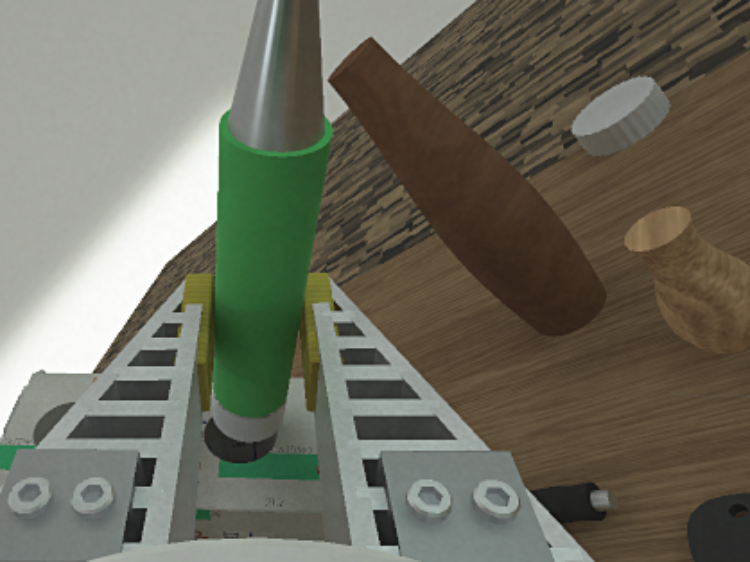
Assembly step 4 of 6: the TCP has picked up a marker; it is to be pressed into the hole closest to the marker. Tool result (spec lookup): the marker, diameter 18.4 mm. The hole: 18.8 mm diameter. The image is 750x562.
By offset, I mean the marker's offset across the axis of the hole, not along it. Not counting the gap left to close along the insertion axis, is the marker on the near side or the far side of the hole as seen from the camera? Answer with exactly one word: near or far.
far
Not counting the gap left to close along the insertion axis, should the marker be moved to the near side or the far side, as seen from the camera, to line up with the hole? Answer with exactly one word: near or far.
near
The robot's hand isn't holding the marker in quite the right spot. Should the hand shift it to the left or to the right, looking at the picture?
It should shift it to the left.
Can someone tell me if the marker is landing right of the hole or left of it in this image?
It's landing right of it.
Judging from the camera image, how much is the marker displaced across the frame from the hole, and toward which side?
2 mm toward the right
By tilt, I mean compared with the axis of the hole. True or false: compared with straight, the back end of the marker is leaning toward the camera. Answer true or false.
true
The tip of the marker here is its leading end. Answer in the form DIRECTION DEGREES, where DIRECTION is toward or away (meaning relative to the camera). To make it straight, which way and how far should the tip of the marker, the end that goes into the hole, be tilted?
toward 7
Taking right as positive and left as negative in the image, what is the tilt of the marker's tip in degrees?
-4°
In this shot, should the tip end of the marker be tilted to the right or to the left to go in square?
It should be tilted to the right.
